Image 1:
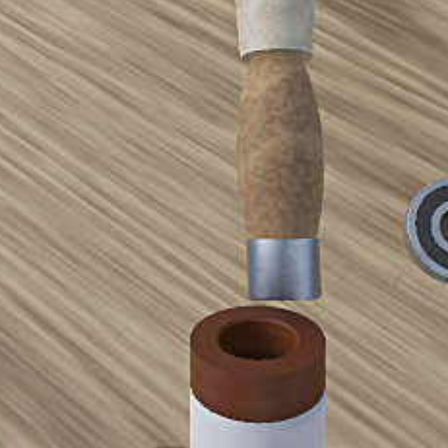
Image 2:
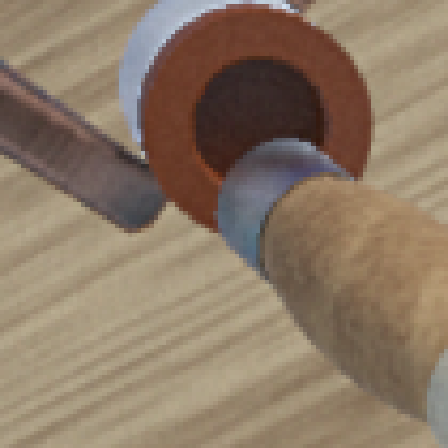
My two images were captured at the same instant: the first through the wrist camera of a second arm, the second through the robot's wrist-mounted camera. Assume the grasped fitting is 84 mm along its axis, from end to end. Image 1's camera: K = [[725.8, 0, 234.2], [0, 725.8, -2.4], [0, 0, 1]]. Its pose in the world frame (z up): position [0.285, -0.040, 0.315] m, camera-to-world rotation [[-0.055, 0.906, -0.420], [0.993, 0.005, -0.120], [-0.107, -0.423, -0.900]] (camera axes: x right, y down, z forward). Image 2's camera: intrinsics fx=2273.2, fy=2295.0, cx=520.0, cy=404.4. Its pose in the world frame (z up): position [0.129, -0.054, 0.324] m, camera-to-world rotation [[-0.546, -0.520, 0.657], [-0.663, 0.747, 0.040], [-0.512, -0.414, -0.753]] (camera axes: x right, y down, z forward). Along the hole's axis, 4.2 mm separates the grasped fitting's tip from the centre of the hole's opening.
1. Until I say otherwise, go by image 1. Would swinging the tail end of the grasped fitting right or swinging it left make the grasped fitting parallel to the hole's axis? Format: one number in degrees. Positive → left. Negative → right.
-2

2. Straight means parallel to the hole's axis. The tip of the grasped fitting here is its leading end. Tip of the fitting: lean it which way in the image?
Left

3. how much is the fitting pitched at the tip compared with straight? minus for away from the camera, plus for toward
+21°

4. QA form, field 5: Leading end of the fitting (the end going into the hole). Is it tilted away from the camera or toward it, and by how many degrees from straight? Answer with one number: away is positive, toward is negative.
-21°

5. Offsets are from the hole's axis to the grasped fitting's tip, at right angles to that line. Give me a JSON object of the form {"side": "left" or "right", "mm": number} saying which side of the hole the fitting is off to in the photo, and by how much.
{"side": "right", "mm": 4.1}

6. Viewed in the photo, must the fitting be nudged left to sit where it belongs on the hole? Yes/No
Yes

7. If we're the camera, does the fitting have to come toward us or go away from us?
toward us

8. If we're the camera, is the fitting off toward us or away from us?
away from us
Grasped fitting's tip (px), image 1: (284, 298)
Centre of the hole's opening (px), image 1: (257, 337)
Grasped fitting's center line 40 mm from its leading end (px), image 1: (276, 46)
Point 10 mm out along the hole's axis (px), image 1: (257, 271)
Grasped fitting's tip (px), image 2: (273, 199)
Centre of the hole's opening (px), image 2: (260, 127)
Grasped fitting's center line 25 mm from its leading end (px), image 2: (413, 315)
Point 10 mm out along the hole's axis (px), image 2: (276, 146)
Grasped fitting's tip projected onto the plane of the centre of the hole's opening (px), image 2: (267, 191)
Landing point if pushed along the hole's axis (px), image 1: (284, 325)

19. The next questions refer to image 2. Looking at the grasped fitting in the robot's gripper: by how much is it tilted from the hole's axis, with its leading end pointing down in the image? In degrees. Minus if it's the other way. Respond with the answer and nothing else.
-12

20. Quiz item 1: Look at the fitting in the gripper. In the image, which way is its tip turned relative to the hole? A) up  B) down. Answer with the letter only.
A

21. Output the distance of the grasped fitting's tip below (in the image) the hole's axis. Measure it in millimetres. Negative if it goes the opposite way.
5.6

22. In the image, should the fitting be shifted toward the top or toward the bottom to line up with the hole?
Toward the top
